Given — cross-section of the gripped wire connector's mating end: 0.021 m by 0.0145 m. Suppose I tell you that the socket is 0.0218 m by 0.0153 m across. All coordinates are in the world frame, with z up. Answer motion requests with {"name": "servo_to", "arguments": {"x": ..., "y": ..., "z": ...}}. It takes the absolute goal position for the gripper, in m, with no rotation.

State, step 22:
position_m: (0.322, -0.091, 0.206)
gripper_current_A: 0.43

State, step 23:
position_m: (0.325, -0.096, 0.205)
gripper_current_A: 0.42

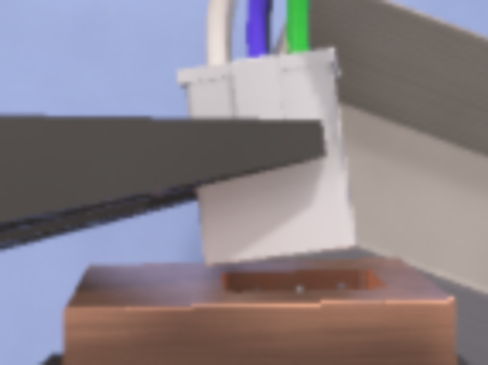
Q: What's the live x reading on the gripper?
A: 0.325

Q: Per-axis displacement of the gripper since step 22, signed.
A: (0.003, -0.005, -0.001)

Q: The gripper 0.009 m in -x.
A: {"name": "servo_to", "arguments": {"x": 0.316, "y": -0.096, "z": 0.205}}
